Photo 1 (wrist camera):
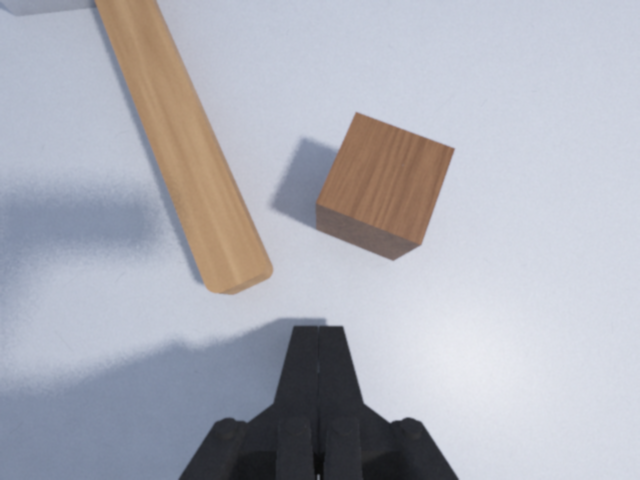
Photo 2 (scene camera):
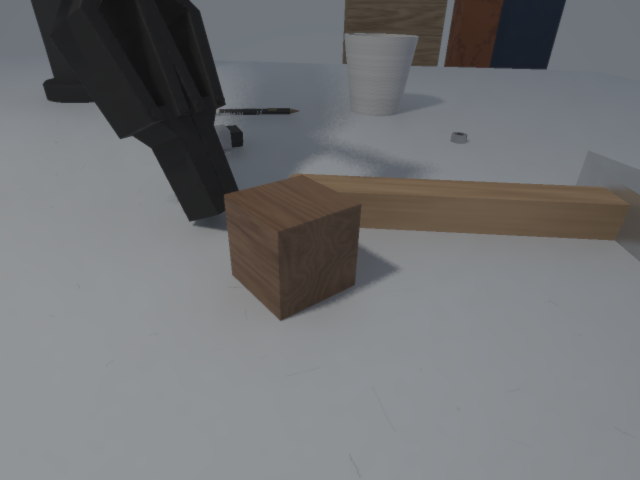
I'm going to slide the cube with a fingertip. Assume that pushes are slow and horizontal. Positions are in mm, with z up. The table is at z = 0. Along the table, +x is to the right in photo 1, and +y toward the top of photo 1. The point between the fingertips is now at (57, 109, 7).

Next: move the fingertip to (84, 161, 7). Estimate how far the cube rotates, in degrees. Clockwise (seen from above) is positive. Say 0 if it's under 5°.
-24
